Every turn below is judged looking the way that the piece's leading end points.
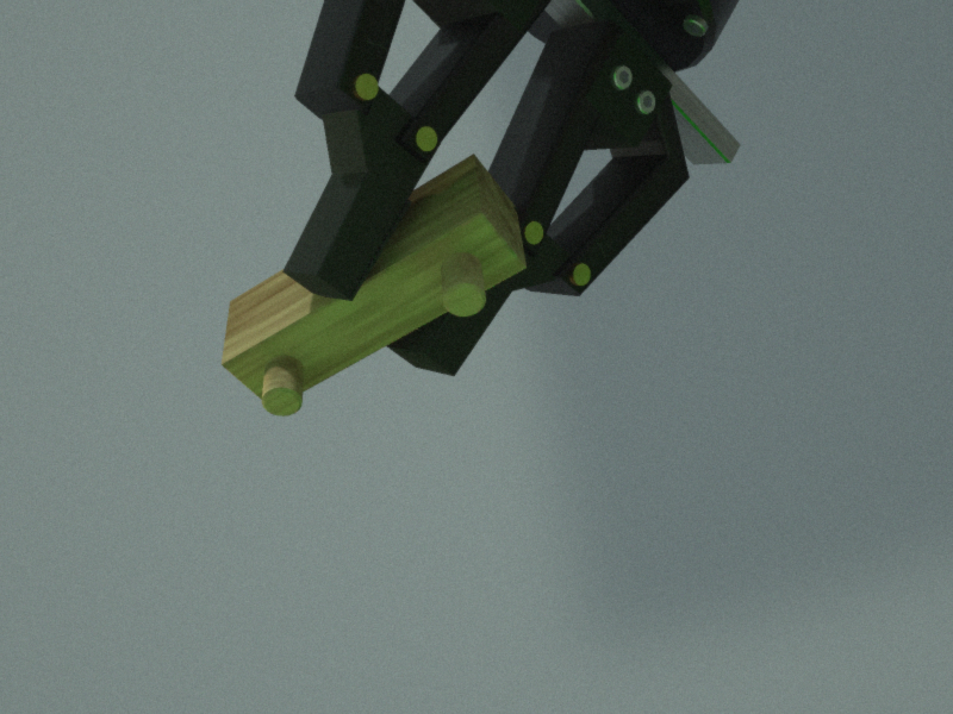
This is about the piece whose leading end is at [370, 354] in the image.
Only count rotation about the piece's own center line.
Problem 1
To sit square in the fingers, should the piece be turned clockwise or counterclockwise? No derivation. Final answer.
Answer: Clockwise
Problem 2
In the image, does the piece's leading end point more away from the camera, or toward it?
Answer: Toward
